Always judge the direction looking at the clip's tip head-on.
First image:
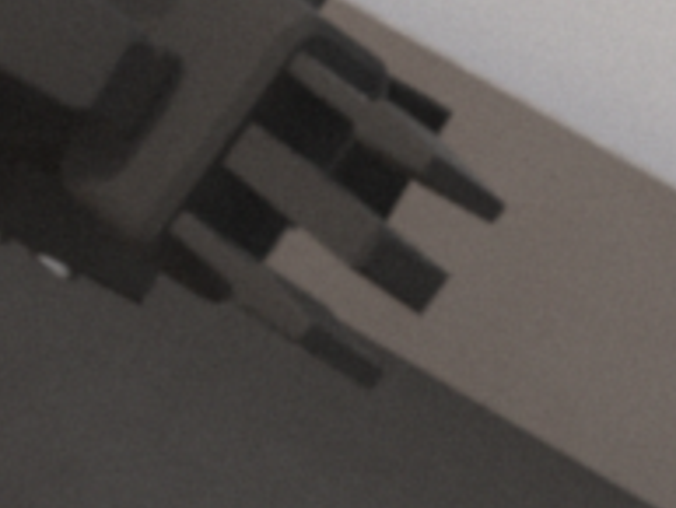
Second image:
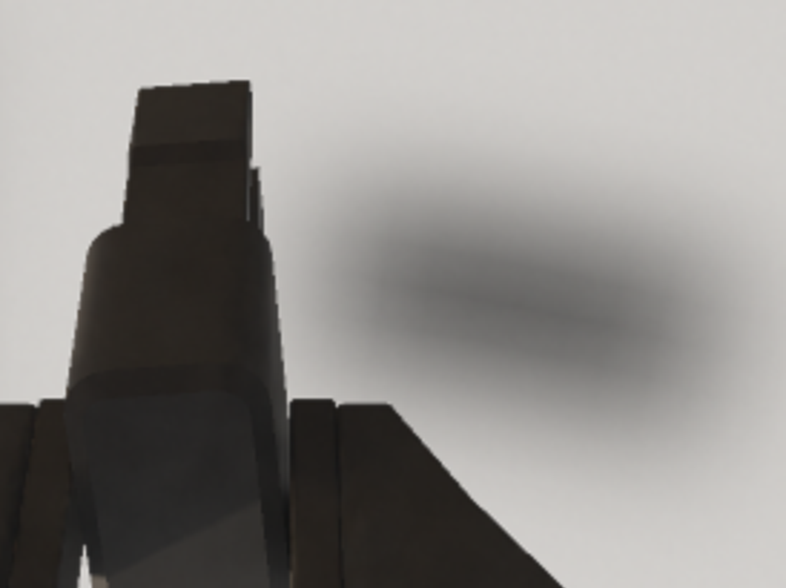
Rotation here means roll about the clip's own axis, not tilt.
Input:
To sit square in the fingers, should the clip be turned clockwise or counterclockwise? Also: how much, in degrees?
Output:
counterclockwise, 4.9 degrees

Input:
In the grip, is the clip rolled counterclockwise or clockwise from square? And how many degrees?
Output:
clockwise, 4.9 degrees
